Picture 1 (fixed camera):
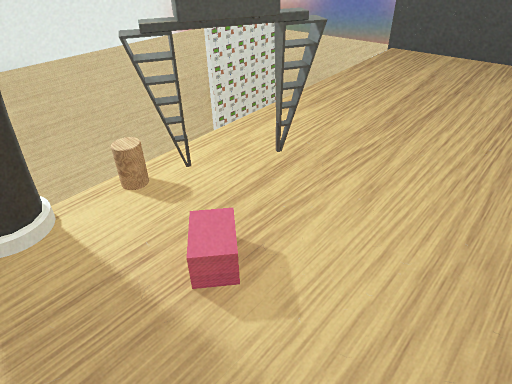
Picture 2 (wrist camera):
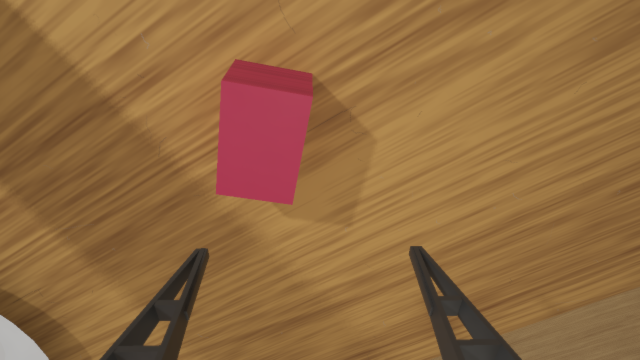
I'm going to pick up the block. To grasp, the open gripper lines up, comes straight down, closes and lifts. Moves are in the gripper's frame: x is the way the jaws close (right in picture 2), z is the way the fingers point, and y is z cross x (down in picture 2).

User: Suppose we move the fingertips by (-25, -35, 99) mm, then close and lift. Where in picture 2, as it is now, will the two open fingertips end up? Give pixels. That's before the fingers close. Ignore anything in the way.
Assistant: (194, 73) and (329, 73)

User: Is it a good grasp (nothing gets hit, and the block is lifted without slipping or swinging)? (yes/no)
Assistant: no

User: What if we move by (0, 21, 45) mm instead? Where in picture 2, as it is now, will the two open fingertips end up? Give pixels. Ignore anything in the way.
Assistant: (236, 219) and (382, 217)

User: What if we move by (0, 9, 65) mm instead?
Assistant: (240, 177) and (377, 176)

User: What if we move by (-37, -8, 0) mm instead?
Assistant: (94, 235) and (305, 233)

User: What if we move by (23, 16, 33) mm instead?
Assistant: (281, 227) and (437, 225)

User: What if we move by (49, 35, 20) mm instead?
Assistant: (338, 276) and (493, 274)

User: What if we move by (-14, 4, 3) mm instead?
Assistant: (174, 253) and (369, 251)

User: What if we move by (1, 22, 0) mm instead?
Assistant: (220, 292) and (404, 290)
